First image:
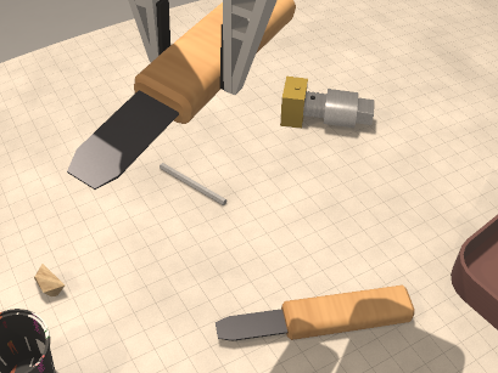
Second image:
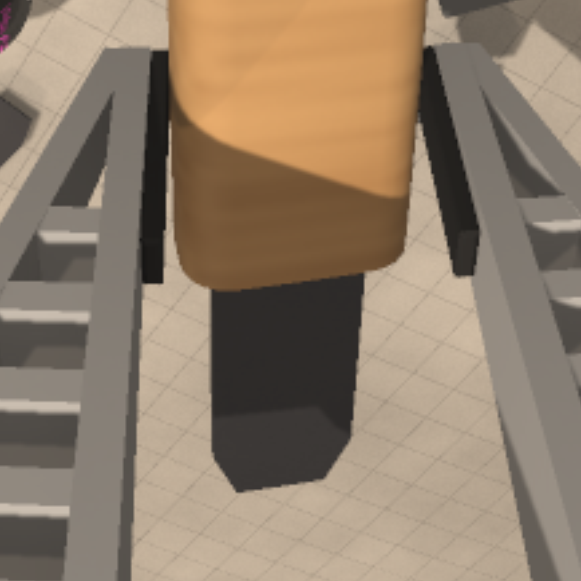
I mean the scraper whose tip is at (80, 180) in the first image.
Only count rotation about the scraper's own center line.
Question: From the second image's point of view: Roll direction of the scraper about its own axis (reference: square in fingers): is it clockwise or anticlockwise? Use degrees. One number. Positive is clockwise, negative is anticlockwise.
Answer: -10
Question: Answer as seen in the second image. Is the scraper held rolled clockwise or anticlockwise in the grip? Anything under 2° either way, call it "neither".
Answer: anticlockwise
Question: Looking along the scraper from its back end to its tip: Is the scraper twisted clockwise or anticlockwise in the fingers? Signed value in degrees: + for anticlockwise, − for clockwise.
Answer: 10
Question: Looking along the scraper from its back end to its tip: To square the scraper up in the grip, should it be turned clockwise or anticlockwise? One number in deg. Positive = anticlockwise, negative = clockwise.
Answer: -10
